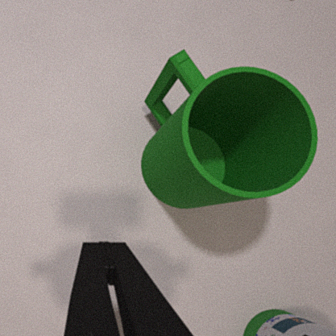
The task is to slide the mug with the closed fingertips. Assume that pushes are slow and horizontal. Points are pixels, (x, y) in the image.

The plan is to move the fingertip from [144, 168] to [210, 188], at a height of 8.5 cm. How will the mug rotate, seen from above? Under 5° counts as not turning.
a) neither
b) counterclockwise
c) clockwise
b
